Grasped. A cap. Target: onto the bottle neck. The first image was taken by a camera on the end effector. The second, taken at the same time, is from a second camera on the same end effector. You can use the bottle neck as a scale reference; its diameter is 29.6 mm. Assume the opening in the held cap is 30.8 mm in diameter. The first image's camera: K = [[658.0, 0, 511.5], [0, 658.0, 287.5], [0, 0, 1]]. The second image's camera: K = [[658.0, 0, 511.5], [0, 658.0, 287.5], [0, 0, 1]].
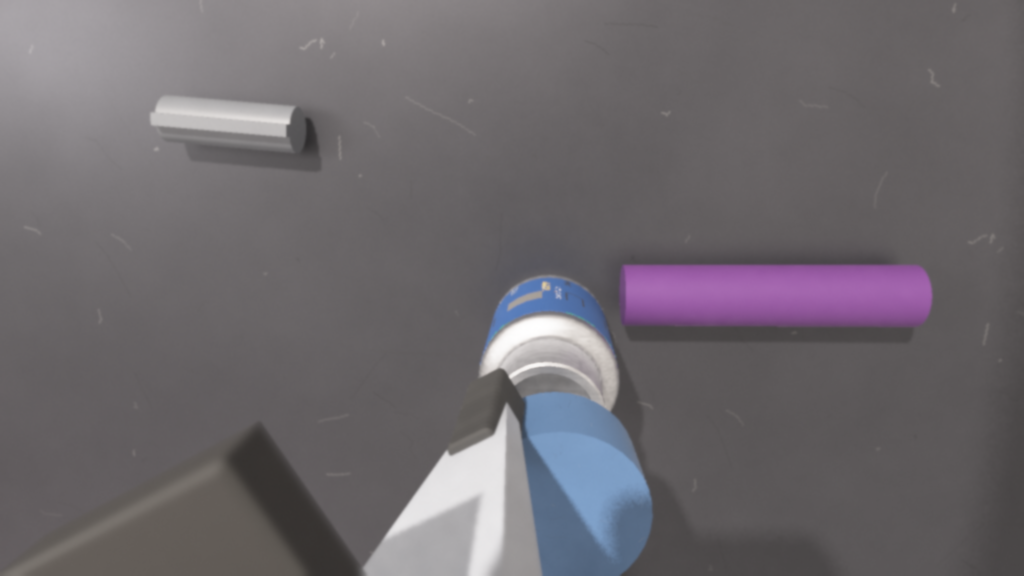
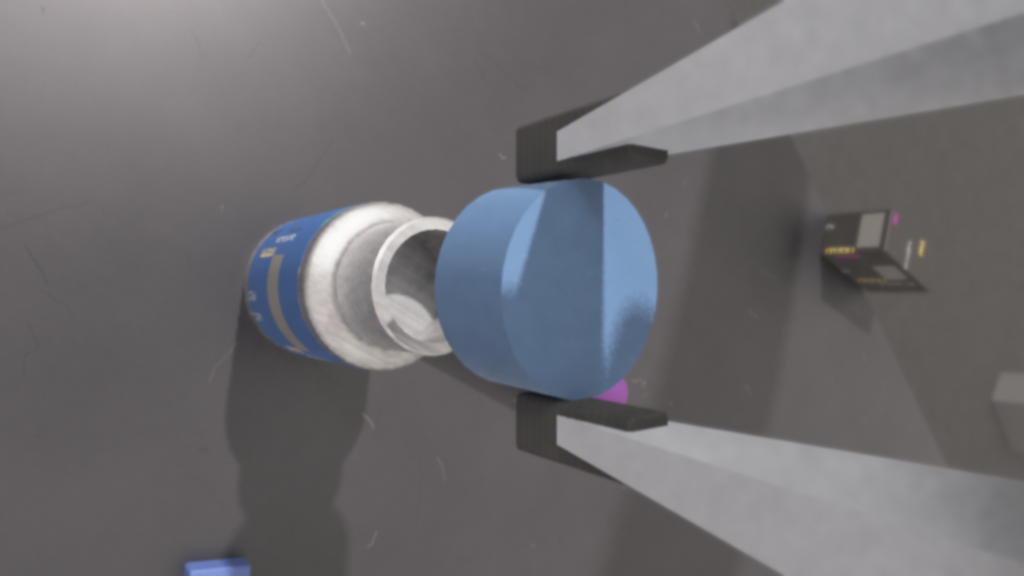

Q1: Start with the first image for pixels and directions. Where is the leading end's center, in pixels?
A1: (552, 467)
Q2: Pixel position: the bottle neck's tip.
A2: (548, 417)
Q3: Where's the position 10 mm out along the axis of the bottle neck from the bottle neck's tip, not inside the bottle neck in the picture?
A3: (547, 436)
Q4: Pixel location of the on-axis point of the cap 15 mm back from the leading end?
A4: (557, 508)
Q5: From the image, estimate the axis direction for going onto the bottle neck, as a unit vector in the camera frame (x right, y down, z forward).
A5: [0.06, -0.25, 0.97]
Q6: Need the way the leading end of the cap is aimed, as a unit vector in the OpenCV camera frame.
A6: [0.00, -0.26, 0.97]
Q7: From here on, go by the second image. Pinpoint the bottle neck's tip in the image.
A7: (437, 286)
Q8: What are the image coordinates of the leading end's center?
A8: (516, 285)
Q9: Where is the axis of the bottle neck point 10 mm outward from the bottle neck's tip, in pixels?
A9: (462, 286)
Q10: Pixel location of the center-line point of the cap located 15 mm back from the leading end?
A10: (574, 289)
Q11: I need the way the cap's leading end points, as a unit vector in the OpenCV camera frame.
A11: [-0.64, -0.04, 0.77]
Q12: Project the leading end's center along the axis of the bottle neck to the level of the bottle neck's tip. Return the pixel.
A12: (442, 286)
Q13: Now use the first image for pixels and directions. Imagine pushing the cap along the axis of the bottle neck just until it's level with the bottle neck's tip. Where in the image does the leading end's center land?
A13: (552, 415)
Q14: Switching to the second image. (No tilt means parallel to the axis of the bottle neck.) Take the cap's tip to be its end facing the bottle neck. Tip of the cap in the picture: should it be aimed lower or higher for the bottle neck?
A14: lower
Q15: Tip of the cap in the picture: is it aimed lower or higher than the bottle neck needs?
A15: higher
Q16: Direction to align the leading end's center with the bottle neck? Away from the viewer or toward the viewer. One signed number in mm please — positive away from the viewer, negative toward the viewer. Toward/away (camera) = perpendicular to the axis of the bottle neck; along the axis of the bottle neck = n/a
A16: -1
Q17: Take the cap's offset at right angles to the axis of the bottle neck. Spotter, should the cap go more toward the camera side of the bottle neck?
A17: Yes
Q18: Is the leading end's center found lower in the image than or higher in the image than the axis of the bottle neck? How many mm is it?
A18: 0 mm
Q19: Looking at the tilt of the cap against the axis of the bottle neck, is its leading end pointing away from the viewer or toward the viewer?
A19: Toward
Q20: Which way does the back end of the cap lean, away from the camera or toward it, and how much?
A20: Away from the camera, 2 degrees.
